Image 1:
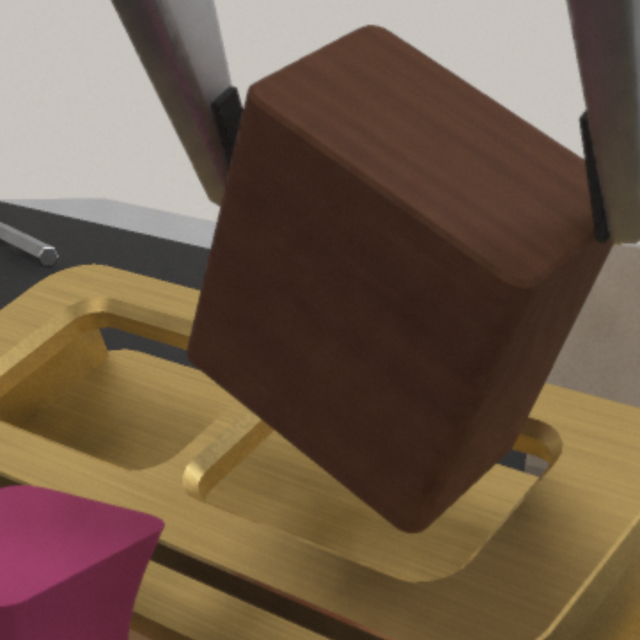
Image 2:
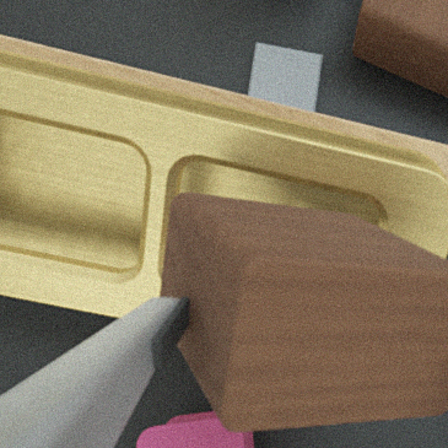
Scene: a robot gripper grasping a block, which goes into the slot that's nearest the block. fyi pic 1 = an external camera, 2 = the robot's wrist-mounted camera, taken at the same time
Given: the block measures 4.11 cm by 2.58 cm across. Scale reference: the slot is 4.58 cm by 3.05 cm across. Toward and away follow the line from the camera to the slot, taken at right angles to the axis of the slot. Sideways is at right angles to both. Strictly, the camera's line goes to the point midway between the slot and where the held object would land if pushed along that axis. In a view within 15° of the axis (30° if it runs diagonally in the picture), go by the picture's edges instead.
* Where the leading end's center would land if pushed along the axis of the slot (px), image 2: (272, 247)
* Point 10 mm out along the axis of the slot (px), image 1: (351, 404)
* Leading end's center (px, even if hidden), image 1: (350, 399)
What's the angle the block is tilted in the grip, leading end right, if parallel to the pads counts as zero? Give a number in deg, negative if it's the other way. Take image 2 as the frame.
-28
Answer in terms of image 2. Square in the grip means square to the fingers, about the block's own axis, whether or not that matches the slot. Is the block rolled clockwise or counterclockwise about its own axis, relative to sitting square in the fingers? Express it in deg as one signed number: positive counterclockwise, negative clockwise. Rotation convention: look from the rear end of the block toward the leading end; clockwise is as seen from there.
-10
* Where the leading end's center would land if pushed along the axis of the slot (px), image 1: (366, 460)
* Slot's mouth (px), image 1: (366, 460)
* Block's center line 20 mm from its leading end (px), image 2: (301, 294)
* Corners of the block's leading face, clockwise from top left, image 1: (182, 355), (297, 278), (515, 441), (410, 538)
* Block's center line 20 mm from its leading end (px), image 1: (387, 295)
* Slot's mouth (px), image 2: (272, 246)
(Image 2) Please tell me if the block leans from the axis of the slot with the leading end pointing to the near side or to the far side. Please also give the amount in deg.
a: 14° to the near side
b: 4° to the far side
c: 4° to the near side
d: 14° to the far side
d
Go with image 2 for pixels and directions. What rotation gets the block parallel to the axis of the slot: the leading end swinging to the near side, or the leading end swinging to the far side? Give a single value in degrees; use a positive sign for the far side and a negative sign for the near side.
-14
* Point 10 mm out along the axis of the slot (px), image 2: (265, 261)
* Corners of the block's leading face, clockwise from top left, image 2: (174, 192), (358, 217), (336, 319), (159, 315)
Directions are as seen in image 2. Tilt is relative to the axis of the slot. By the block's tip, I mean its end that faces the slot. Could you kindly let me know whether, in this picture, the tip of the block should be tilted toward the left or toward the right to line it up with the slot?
The tip should be tilted toward the right.
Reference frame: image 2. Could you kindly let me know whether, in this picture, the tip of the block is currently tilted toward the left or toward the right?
The tip is tilted toward the left.
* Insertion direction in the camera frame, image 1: [0.22, 0.81, 0.55]
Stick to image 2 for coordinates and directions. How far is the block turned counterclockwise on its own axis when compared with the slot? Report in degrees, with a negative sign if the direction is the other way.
-1
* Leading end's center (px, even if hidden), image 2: (264, 263)
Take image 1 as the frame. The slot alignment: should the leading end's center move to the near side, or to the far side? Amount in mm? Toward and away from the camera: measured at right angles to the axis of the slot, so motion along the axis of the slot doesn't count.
0.0 mm
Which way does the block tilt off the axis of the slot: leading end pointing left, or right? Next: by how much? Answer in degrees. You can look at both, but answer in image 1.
23° left
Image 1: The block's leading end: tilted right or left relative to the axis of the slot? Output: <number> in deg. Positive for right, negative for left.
-23
